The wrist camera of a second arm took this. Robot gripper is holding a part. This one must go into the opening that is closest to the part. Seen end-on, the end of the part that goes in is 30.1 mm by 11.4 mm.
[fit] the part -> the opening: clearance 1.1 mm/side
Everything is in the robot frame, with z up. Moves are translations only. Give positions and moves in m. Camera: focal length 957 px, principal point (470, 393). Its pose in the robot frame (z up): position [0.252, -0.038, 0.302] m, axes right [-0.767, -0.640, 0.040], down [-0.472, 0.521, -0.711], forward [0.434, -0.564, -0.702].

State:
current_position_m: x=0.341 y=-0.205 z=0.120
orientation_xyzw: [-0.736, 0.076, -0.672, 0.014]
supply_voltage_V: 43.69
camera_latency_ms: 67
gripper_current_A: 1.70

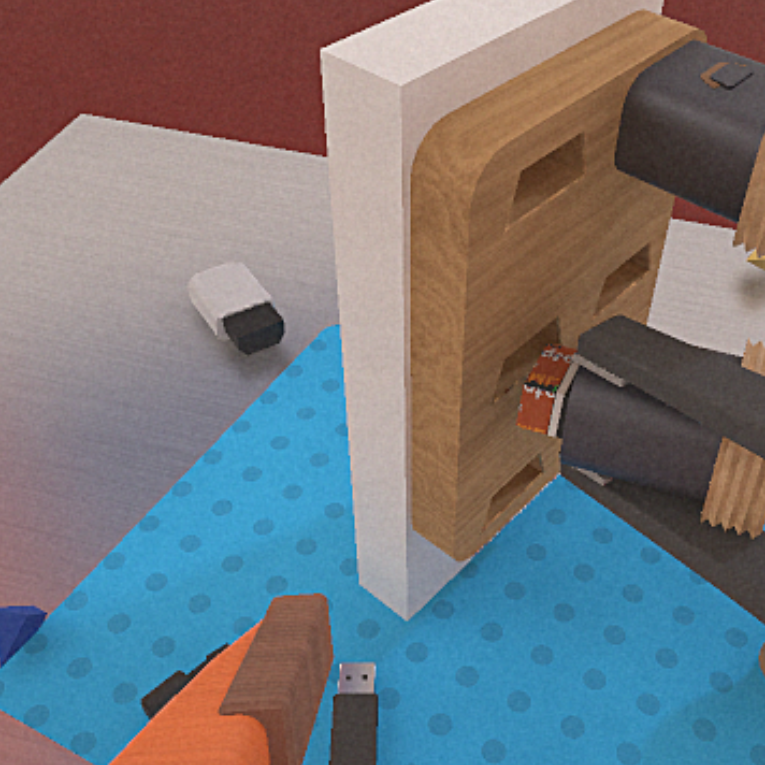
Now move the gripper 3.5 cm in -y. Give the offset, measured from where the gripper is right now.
x=0.000 y=-0.035 z=0.000
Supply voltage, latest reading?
43.69 V
